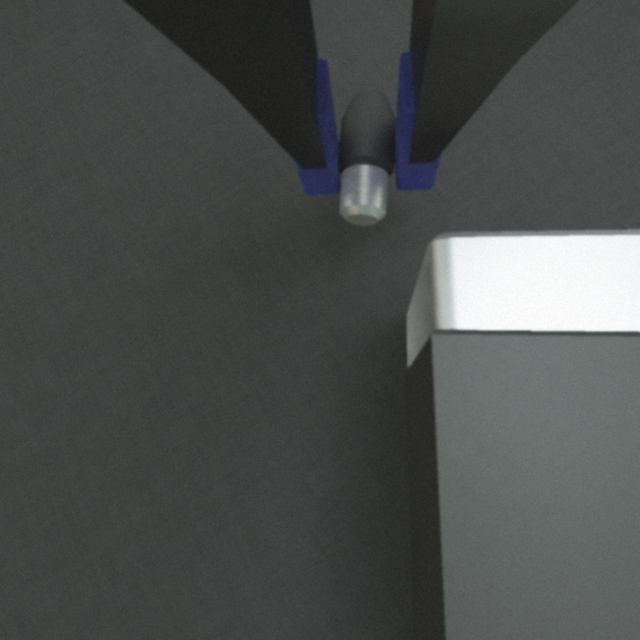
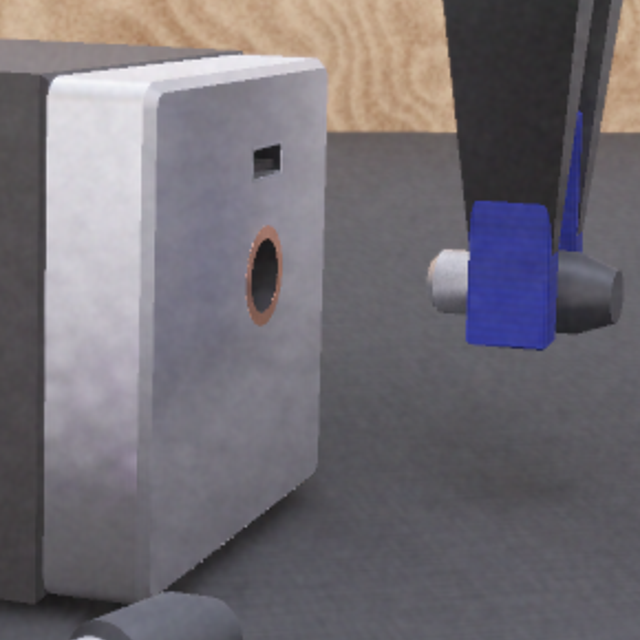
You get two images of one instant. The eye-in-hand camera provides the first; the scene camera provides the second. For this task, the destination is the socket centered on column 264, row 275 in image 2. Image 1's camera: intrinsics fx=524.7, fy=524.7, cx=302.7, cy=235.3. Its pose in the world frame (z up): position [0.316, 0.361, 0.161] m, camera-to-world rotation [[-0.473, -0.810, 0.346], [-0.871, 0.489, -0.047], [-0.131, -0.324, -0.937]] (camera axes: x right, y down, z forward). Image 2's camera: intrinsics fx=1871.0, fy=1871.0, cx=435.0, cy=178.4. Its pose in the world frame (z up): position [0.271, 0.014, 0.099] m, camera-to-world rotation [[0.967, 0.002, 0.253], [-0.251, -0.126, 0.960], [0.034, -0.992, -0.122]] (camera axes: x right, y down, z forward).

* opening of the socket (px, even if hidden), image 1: (559, 280)
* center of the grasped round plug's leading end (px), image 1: (362, 219)
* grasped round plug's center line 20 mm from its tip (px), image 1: (367, 148)
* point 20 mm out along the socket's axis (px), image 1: (548, 195)
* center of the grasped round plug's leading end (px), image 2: (434, 280)
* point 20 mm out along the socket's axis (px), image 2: (381, 285)
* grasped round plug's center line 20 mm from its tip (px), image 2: (539, 289)
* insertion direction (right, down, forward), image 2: [-0.96, -0.07, 0.27]
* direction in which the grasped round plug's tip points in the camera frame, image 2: [-0.94, -0.07, 0.33]
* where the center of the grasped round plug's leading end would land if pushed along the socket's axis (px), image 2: (346, 272)
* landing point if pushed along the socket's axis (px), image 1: (362, 287)

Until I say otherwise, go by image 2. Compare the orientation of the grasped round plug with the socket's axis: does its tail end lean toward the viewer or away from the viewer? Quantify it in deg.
4° toward

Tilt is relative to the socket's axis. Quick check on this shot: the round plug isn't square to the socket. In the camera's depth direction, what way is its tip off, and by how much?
Away from the camera, 4°

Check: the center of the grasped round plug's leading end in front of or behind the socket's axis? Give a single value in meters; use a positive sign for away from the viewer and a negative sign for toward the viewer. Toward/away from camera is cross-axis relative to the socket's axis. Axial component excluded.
0.0430

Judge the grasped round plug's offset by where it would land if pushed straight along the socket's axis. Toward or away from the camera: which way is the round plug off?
Away from the camera

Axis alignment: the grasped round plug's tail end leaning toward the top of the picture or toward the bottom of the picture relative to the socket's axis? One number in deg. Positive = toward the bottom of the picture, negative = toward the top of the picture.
1

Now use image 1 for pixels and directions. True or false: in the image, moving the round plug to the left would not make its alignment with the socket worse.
False

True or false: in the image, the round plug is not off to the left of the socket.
False
